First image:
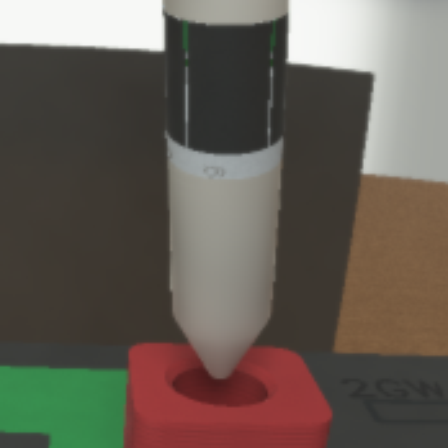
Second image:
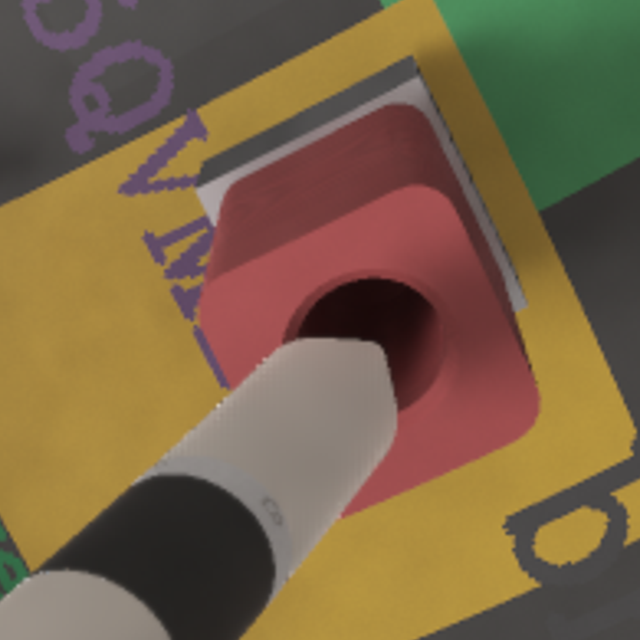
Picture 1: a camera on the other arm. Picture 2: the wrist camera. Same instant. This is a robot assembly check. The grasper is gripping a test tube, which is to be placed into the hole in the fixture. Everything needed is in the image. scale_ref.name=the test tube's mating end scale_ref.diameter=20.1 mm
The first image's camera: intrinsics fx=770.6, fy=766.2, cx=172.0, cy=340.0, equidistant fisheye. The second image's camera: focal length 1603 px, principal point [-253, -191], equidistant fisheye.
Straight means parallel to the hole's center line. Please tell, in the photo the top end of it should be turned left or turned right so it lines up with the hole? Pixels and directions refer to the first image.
right

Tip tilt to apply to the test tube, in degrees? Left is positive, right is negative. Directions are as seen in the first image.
+4°
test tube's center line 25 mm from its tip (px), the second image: [303, 432]

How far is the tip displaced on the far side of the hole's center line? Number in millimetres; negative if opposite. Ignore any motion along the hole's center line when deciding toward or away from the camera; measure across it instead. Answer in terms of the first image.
-0.3
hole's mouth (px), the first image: [221, 379]
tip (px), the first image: [220, 371]
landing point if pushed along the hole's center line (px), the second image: [368, 352]
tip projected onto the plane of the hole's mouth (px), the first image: [219, 379]
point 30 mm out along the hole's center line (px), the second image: [375, 444]
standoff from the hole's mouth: 2.2 mm
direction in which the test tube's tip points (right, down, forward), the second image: [0.64, -0.08, 0.77]
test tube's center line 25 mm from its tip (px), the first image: [222, 280]
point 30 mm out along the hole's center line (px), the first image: [236, 249]
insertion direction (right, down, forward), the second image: [0.34, -0.04, 0.94]

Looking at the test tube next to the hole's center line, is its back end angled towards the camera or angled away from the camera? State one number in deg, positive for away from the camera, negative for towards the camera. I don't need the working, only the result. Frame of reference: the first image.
-20
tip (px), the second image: [368, 358]
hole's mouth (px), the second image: [370, 354]
